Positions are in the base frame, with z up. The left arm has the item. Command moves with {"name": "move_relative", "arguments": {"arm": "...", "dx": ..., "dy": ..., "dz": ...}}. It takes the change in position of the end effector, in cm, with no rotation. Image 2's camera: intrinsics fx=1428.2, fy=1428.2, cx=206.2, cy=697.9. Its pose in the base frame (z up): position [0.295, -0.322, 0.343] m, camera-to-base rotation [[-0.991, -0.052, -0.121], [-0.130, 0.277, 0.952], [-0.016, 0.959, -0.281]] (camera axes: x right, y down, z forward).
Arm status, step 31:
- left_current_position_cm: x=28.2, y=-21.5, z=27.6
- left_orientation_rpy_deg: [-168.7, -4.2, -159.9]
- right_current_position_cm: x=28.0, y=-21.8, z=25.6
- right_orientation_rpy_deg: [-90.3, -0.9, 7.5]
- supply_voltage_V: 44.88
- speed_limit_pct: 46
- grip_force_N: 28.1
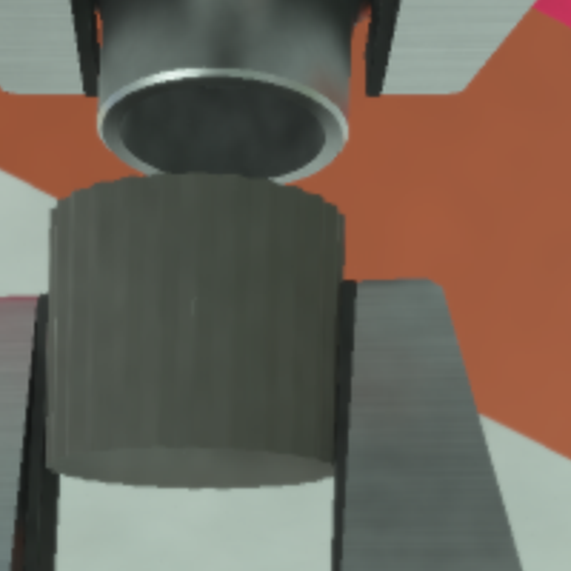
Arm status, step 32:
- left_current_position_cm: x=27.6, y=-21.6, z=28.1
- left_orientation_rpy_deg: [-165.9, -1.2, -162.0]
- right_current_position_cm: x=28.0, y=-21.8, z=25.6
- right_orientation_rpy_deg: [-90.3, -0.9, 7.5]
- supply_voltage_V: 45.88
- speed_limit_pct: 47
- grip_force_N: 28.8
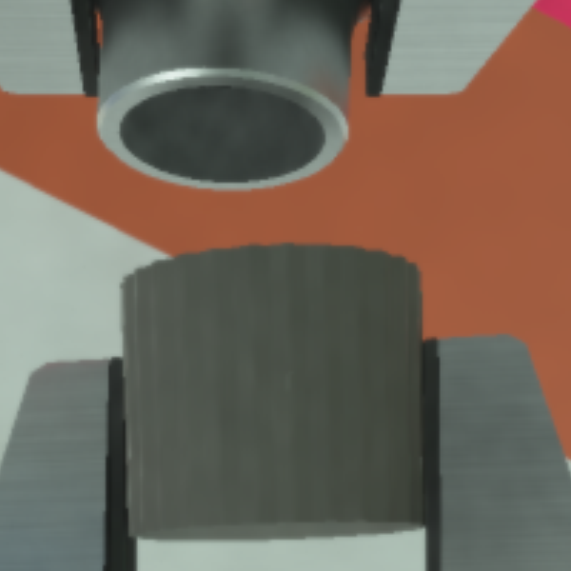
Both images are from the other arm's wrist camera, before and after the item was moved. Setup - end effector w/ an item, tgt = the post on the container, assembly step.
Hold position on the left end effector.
{"name": "move_relative", "arguments": {"arm": "left", "dx": 0.0, "dy": 0.0, "dz": 0.0}}

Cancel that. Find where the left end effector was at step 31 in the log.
x=28.2, y=-21.5, z=27.6
